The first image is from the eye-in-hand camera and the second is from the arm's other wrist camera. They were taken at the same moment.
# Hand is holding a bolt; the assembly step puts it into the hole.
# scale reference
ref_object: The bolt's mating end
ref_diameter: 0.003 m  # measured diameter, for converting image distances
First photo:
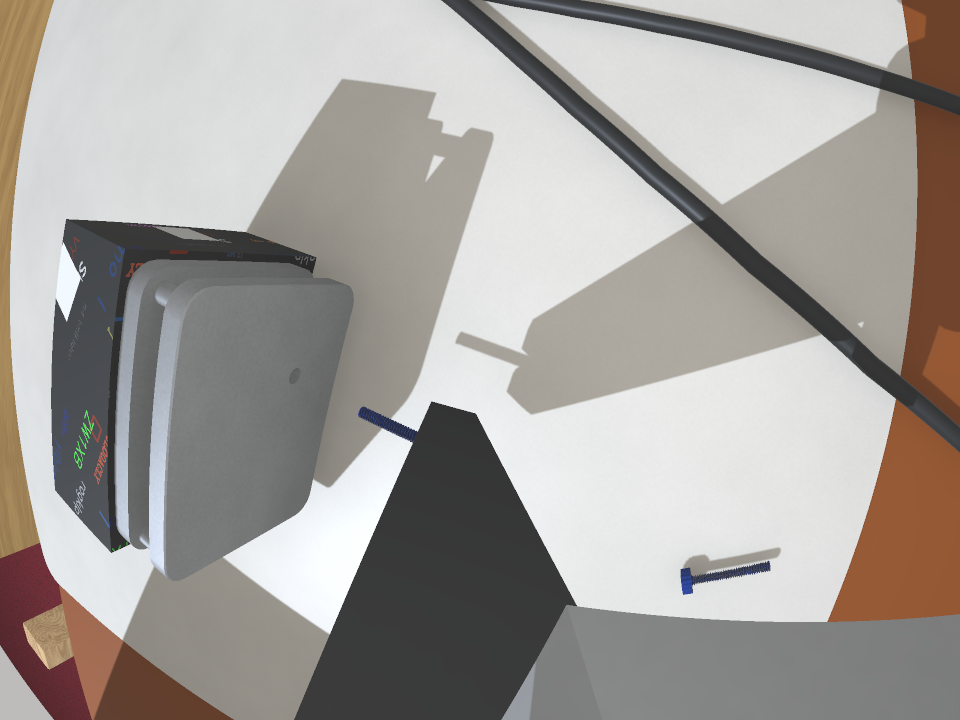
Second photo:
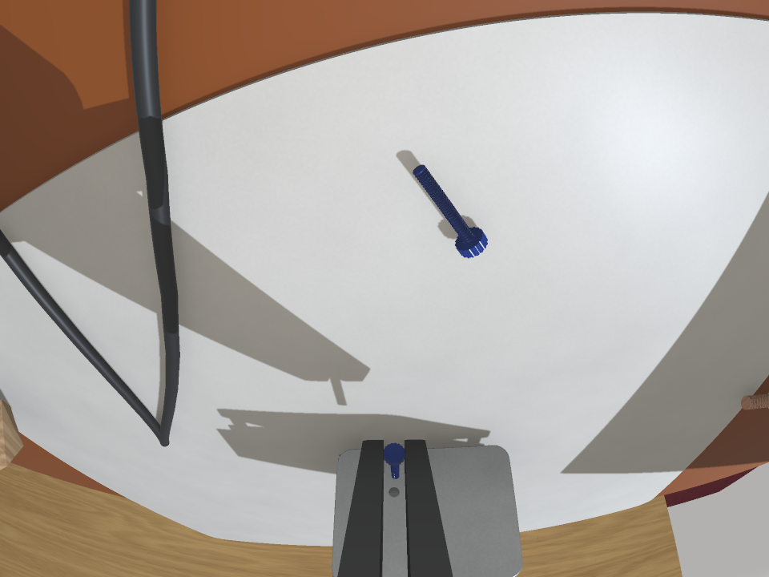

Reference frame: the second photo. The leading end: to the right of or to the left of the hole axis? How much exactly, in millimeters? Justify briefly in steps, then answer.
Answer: Leading end at [395, 475], hole at [394, 492]
Gap along the axis ≈ 21.4 mm
Pushed straight in, it lands at [395, 491]
Its miss has a component of 1.4 px right
Scale that way ≈ 2.44 px/mm
Offset = 1.4 / 2.44 = 0.6 mm
Answer: Right, 0.6 mm
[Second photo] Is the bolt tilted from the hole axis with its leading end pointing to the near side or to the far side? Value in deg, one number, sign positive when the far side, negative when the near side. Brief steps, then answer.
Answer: If it were straight, the bolt would be seen about 19° from end-on
It's seen about 18° from end-on
Its rear end leans 19 - 18 = 1° to the near side, so its leading end points to the far side
Answer: 1
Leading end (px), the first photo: [361, 411]
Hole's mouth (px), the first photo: [294, 376]
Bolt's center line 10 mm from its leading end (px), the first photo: [396, 428]
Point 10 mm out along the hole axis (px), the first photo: [324, 391]
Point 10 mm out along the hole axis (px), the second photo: [394, 485]
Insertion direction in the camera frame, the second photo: [0.01, 0.70, 0.71]
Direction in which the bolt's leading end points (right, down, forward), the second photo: [0.03, 0.69, 0.72]
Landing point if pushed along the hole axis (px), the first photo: [294, 378]
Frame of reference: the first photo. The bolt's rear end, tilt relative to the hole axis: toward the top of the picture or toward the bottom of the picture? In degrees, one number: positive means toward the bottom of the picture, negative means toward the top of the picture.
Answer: -1
